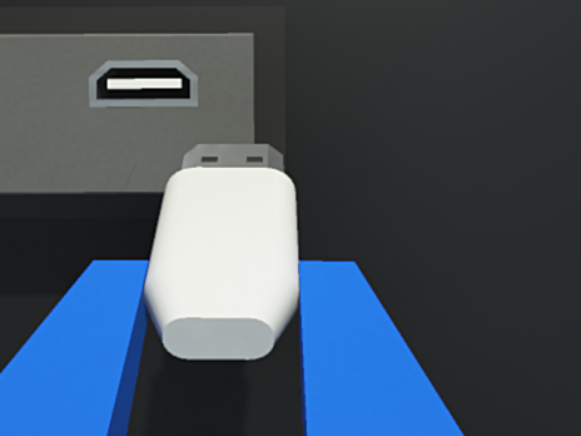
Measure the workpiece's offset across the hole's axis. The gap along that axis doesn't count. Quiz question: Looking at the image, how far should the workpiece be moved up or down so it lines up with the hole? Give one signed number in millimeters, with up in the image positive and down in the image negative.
+10 mm
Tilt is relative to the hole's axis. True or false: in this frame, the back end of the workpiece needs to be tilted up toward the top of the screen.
True
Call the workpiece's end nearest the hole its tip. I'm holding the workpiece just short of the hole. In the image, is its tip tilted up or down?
Up
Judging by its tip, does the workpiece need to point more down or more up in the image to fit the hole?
down
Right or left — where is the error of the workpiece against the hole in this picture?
Right
